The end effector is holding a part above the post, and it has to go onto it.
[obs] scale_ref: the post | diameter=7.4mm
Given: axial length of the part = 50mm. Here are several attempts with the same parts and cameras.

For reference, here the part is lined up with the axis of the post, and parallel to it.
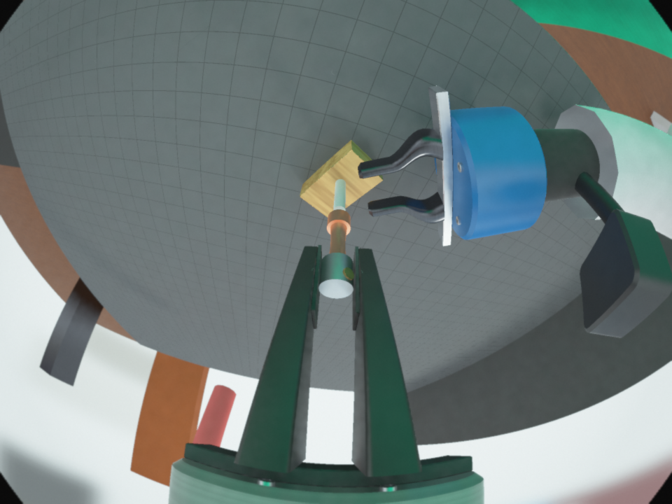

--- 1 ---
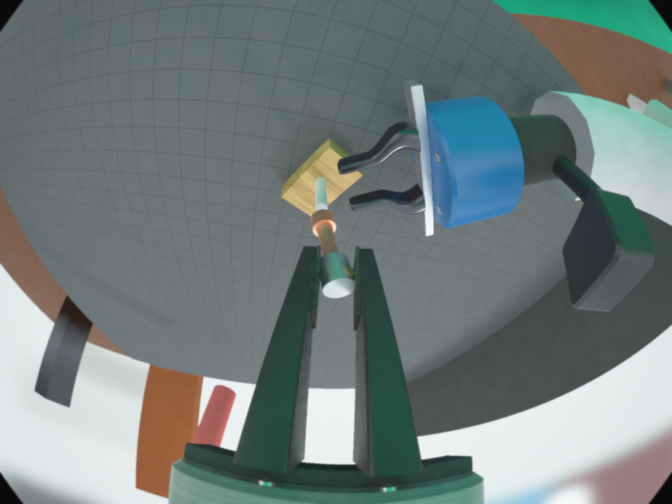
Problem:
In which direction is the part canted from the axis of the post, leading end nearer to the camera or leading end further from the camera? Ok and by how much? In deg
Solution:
0°

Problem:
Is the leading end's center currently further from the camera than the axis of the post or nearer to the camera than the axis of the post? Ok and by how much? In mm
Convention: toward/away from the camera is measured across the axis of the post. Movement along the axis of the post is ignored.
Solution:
0 mm

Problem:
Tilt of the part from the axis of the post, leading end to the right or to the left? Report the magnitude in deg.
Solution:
8° left

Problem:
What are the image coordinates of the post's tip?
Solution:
(321, 208)

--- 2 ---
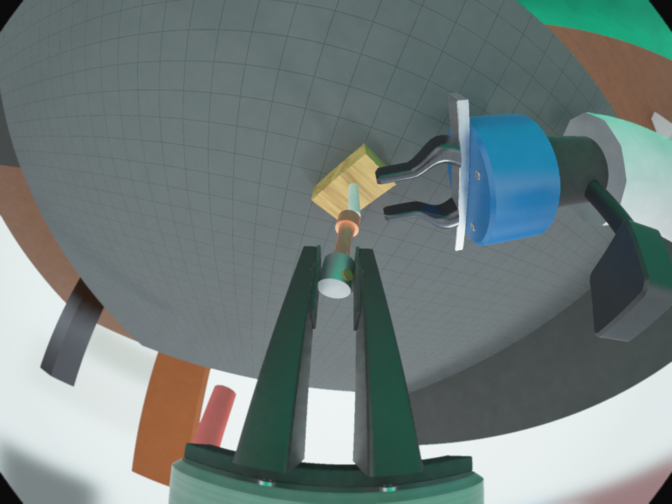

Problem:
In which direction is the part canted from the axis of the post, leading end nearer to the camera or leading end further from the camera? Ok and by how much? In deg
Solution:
0°

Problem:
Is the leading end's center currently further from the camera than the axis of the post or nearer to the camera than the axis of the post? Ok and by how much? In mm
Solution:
1 mm nearer

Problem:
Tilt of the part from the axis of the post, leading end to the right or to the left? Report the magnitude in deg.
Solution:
8° right

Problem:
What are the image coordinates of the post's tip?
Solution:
(354, 215)

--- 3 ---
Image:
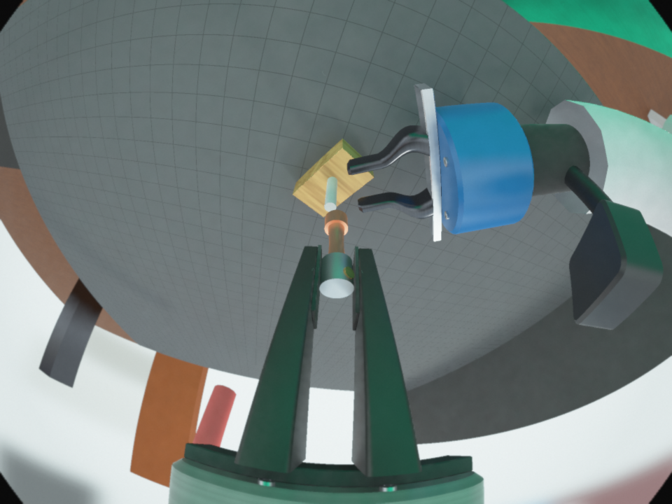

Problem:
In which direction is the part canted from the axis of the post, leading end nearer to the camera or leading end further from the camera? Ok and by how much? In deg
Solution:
1° further

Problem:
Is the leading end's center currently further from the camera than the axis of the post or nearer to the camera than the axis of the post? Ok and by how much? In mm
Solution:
0 mm

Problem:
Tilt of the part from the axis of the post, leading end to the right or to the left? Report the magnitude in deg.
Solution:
2° left

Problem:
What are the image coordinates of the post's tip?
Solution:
(330, 207)

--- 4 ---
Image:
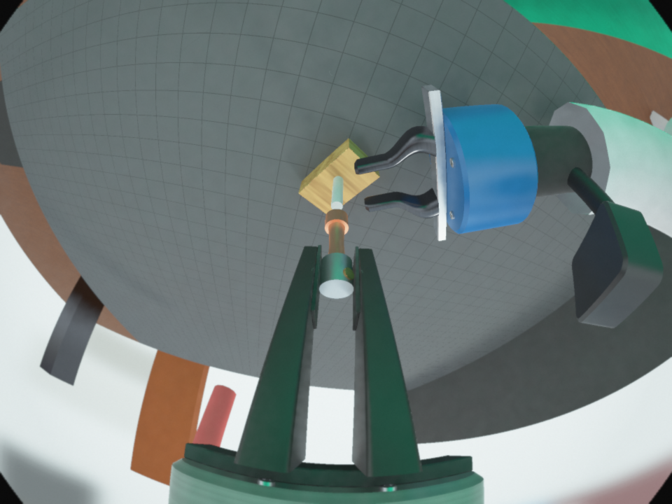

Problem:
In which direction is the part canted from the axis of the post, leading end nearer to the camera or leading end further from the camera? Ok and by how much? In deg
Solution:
1° nearer

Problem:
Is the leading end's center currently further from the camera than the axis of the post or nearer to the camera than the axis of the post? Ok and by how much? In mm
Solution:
1 mm nearer

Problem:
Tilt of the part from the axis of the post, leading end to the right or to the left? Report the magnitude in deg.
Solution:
2° left

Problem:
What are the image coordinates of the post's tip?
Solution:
(336, 206)

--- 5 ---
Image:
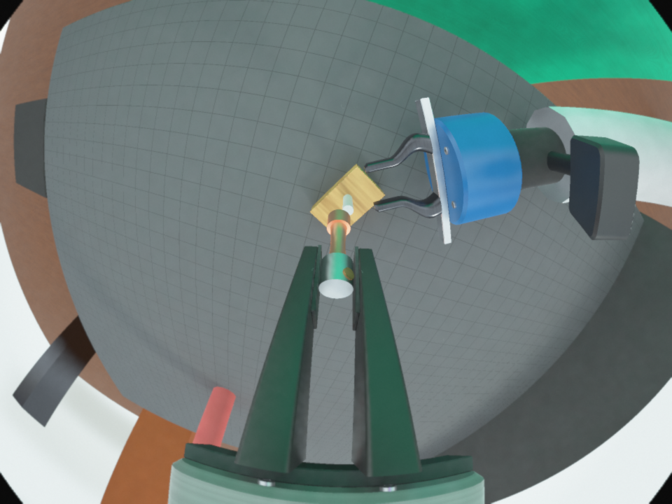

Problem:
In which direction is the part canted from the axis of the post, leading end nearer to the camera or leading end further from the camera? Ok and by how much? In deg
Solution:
21° nearer

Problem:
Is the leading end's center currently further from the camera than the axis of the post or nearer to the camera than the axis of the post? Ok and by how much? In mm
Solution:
3 mm nearer

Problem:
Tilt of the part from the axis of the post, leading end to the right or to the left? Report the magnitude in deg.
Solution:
0°

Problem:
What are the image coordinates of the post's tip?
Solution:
(348, 210)

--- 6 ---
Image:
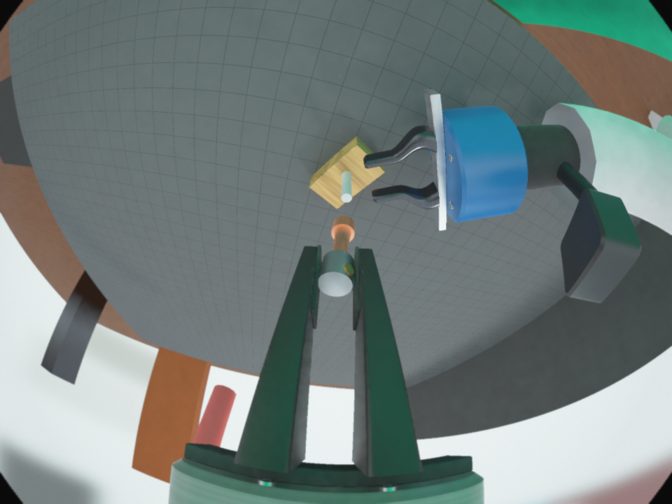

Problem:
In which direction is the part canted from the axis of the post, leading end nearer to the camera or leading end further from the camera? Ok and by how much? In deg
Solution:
9° further

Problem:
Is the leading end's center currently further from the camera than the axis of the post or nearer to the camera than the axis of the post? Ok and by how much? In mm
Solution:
0 mm

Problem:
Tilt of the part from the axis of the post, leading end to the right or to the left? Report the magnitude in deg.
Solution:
4° right

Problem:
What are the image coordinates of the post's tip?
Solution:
(346, 198)
